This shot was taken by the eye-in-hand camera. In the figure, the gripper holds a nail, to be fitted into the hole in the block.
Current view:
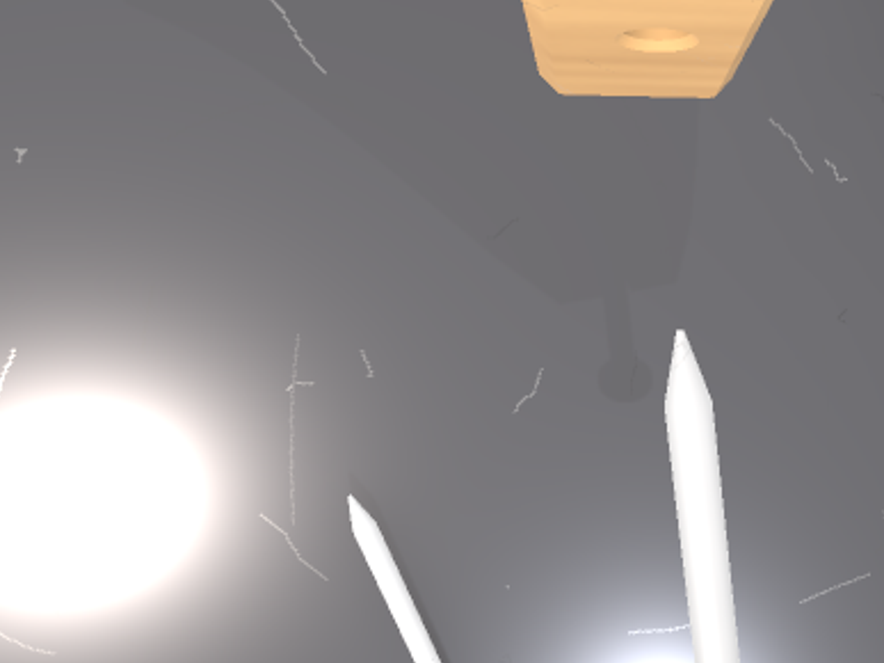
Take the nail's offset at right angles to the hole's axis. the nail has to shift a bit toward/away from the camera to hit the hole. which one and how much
toward, 2.2 mm

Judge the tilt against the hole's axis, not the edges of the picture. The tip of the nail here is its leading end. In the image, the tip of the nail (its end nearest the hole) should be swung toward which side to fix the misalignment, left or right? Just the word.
right

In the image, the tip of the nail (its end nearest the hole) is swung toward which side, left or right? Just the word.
left

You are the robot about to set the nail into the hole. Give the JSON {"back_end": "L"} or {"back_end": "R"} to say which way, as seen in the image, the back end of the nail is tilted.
{"back_end": "R"}
